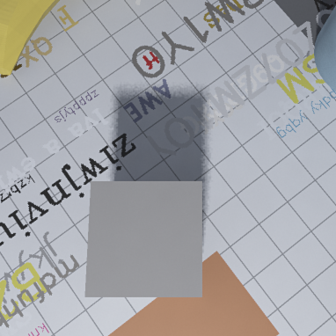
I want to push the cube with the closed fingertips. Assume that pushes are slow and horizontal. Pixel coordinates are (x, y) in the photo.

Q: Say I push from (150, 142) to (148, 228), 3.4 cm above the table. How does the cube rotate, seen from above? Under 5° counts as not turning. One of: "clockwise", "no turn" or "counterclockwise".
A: no turn
